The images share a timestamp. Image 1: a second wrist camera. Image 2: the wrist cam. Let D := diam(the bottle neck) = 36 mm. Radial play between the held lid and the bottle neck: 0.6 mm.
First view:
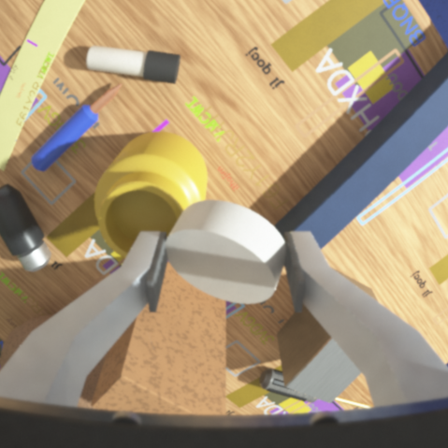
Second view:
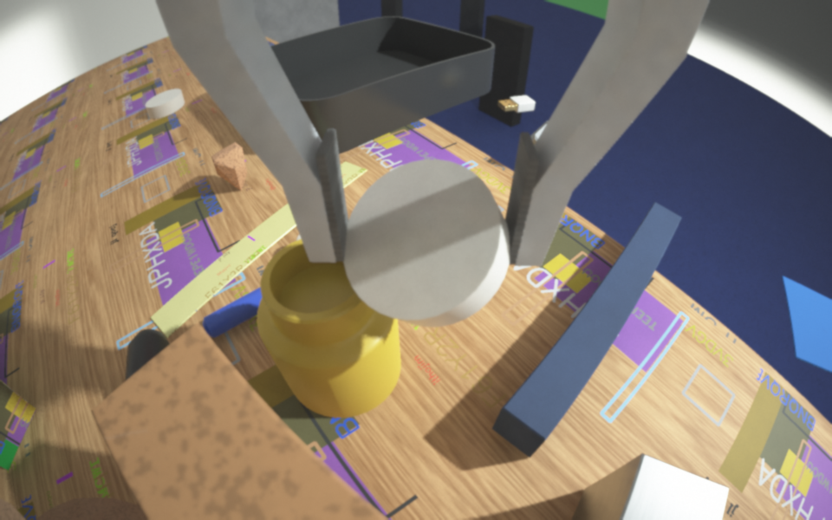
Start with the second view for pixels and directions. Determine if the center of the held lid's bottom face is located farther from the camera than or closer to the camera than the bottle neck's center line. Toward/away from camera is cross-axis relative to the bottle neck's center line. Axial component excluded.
Closer
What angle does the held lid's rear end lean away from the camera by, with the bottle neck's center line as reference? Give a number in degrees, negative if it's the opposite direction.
-21.6
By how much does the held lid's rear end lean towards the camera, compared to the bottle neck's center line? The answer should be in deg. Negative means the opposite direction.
21.6
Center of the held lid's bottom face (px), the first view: (232,240)
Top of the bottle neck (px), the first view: (140,224)
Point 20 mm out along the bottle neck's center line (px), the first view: (131,248)
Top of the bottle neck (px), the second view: (315,273)
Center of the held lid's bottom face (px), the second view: (435,251)
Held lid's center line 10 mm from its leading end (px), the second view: (421,239)
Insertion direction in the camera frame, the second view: [-0.01, 0.69, 0.73]
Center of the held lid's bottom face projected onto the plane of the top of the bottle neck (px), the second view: (434,278)
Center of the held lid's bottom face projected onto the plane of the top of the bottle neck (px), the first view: (232,226)
